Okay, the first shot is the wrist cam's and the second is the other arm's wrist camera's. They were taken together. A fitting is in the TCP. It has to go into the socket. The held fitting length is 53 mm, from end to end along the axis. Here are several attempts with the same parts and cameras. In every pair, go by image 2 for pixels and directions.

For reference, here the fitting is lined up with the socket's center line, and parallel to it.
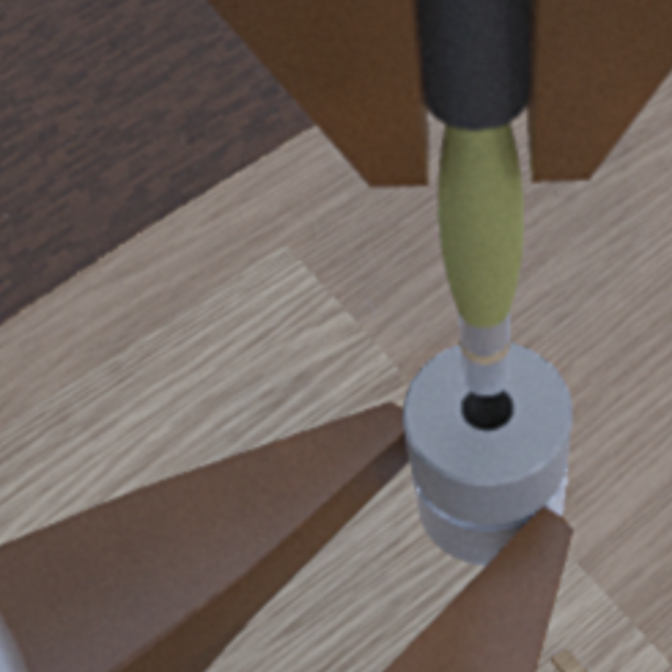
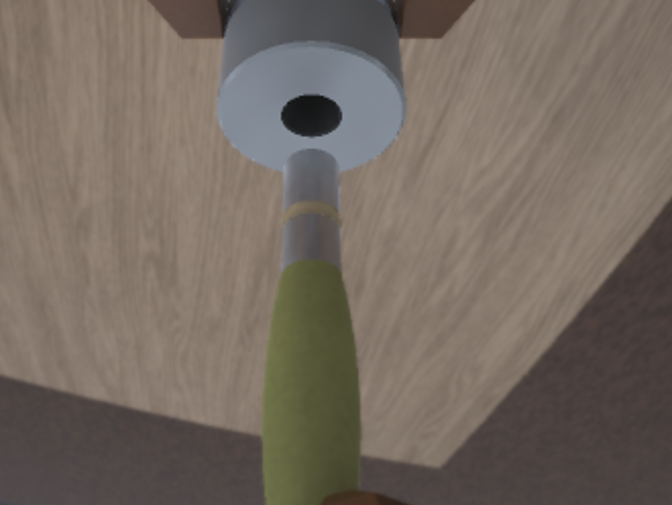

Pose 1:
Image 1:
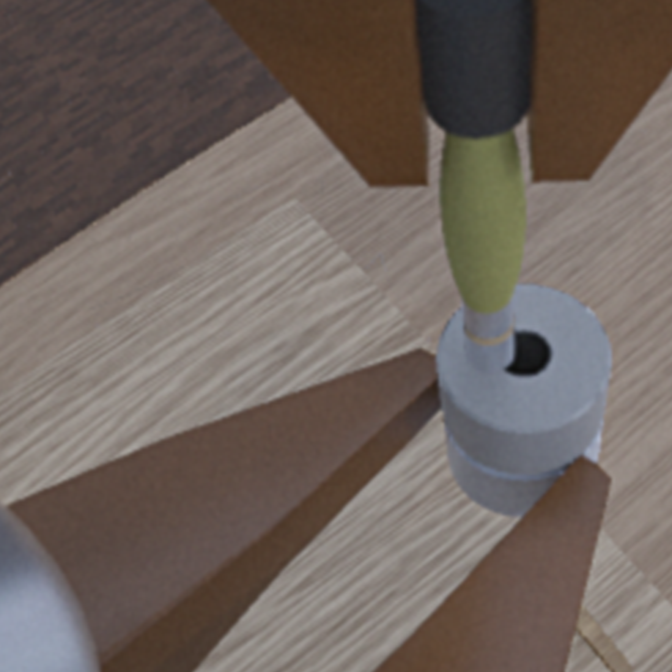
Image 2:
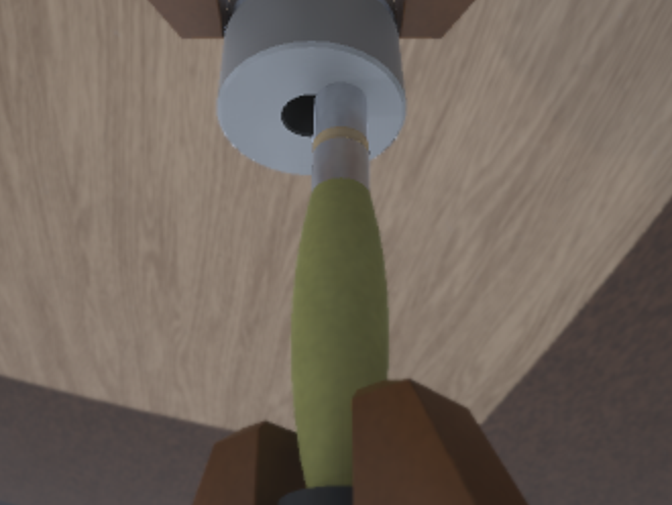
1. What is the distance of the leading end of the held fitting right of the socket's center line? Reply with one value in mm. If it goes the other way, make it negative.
3

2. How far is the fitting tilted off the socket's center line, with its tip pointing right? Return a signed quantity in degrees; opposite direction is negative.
1

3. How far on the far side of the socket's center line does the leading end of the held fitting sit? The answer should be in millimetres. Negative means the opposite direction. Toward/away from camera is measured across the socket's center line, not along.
-2

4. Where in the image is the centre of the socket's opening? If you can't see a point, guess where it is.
[311, 116]

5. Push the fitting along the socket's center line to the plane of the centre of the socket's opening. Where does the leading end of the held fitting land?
[340, 99]

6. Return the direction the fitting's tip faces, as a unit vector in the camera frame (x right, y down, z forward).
[0.03, -0.75, 0.66]

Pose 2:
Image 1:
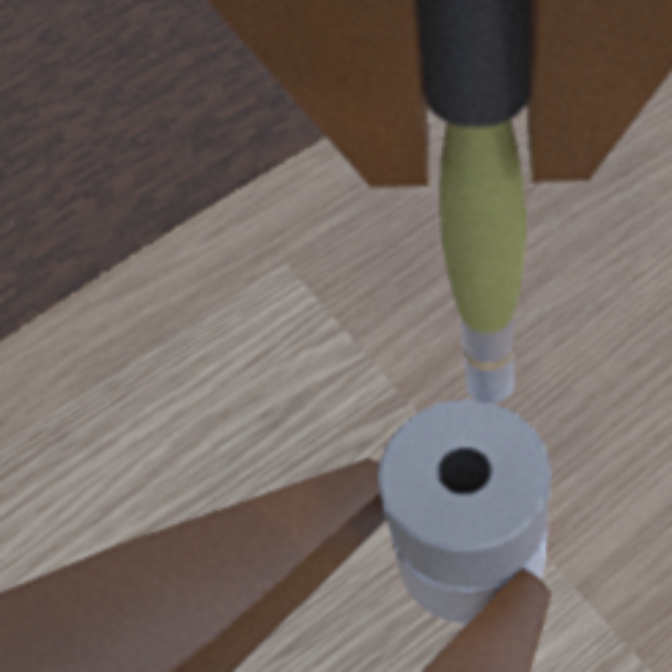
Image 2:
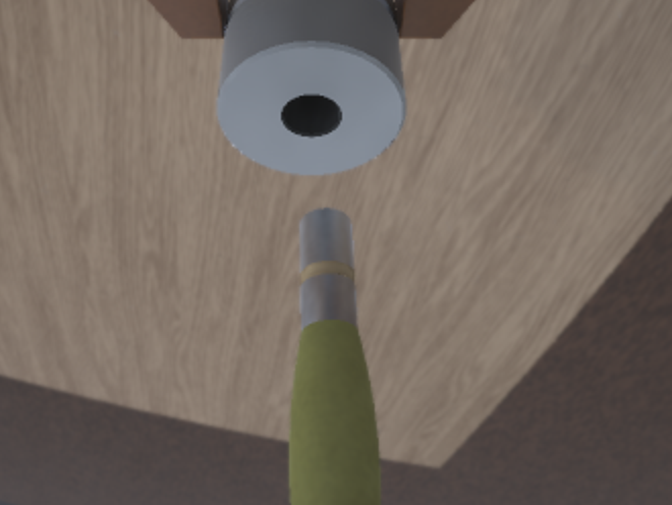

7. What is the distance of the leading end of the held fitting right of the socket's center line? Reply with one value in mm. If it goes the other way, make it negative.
1

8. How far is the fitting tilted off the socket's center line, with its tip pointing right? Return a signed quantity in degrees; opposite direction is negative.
-1

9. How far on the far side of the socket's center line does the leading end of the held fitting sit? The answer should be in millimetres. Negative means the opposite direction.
6

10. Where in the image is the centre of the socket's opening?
[311, 116]

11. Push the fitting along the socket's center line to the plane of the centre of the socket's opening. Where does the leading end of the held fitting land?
[324, 158]

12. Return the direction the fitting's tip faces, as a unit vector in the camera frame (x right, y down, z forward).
[-0.02, -0.79, 0.62]

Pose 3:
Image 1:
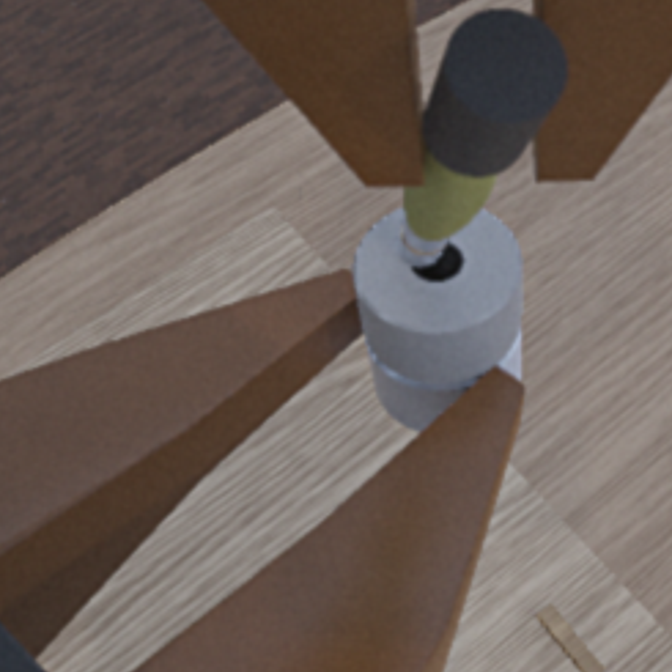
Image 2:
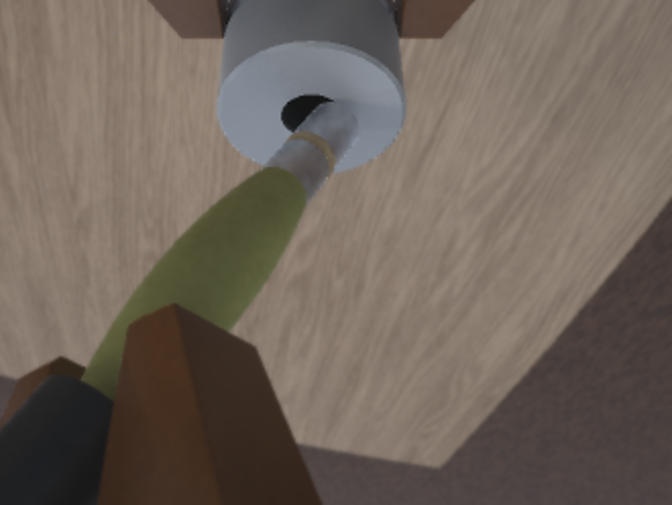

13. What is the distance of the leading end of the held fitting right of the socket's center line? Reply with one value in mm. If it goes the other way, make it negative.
2

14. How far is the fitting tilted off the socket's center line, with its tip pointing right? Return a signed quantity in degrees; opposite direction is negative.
24

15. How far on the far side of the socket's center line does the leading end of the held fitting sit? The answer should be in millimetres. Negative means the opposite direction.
0

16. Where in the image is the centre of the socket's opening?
[311, 116]

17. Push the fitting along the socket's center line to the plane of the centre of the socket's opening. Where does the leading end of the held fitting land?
[335, 114]

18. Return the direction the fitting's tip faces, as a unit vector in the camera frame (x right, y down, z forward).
[0.42, -0.54, 0.73]

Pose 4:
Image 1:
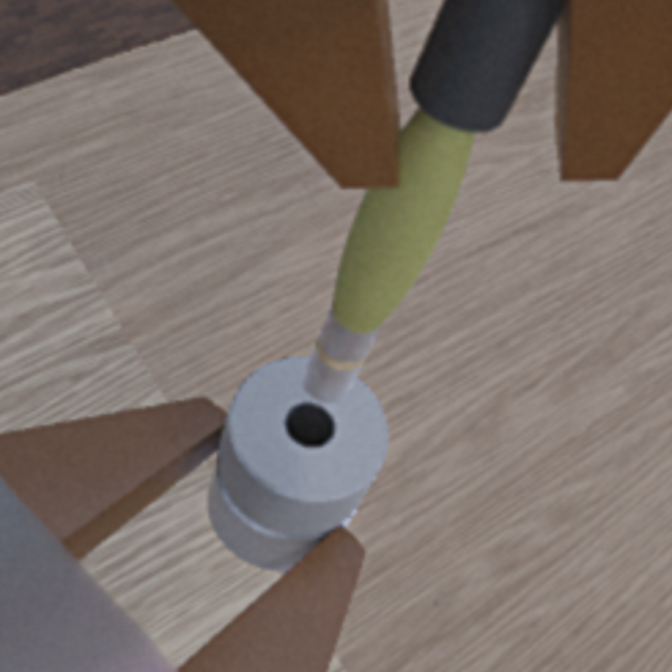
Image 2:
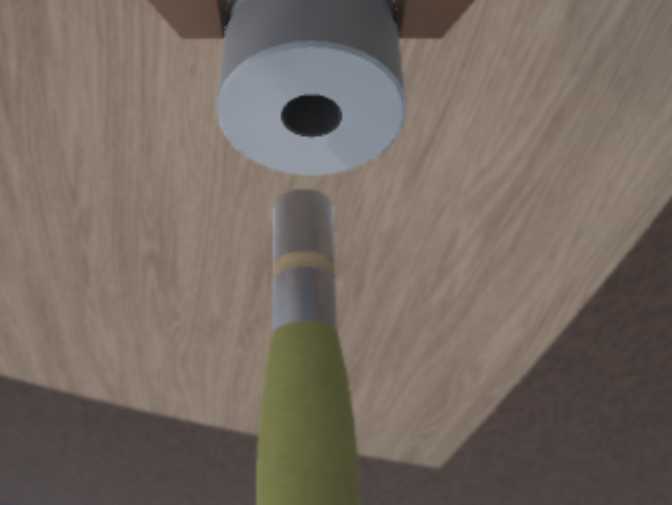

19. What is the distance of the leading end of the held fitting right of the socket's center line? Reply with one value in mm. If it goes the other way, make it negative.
-1

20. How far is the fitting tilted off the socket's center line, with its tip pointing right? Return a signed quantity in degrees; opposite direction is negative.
-1

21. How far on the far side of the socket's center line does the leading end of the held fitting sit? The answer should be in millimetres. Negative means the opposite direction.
-2

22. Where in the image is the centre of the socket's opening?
[311, 116]

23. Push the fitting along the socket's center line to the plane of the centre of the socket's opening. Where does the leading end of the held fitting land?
[303, 100]

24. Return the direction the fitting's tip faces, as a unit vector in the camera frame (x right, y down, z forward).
[-0.02, -0.83, 0.56]
